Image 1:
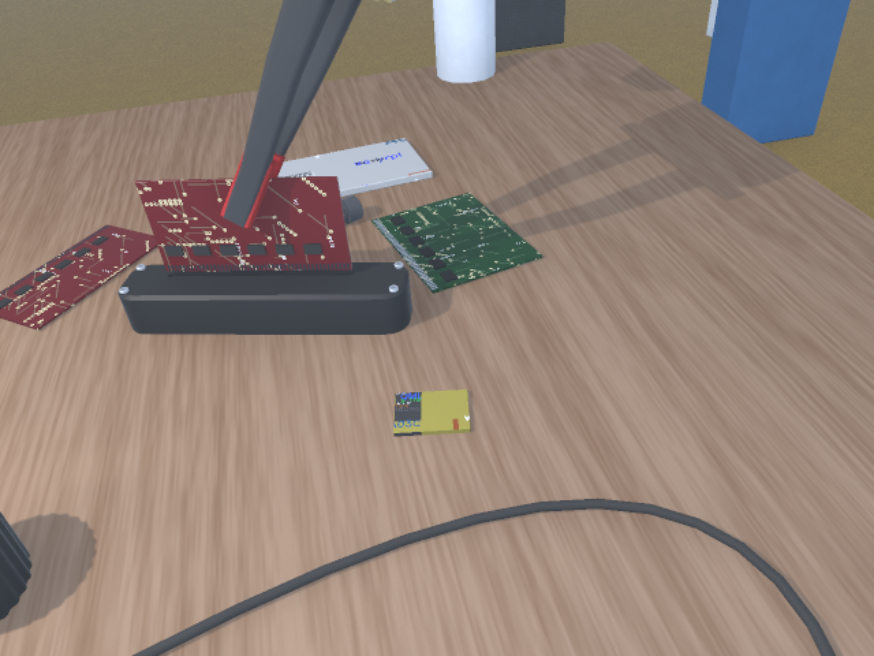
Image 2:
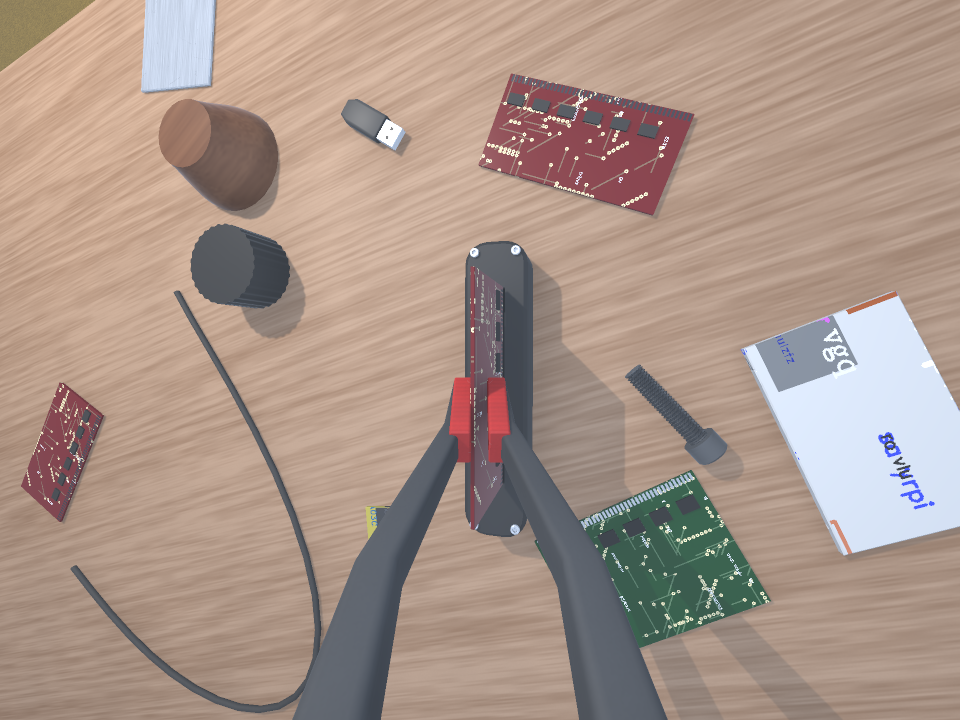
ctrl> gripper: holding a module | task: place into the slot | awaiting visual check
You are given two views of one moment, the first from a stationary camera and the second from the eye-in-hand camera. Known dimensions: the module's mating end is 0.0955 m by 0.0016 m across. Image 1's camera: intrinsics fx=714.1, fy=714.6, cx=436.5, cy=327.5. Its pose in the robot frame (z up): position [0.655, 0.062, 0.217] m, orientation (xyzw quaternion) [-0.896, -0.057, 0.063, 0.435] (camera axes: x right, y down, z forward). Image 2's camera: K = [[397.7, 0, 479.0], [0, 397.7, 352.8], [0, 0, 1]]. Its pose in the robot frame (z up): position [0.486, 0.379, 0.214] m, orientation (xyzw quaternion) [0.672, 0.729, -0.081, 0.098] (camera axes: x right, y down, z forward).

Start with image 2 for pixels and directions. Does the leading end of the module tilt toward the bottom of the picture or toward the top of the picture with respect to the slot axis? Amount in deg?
0°
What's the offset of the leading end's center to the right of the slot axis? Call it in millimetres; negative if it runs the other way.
0.0
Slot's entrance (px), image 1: (259, 274)
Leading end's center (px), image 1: (258, 270)
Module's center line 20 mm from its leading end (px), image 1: (249, 235)
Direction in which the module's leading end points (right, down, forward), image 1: [0.06, 0.78, 0.62]
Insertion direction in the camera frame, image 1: [0.06, 0.79, 0.61]
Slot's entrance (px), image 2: (502, 385)
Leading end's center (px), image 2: (501, 386)
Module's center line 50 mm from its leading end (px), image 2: (472, 398)
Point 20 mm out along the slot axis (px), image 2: (493, 389)
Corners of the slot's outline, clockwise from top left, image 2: (500, 291), (504, 291), (504, 479), (499, 479)
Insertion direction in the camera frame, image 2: [0.25, -0.01, 0.97]
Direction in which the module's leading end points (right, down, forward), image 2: [0.26, -0.01, 0.97]
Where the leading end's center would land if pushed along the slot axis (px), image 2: (502, 385)
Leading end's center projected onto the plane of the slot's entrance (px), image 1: (259, 274)
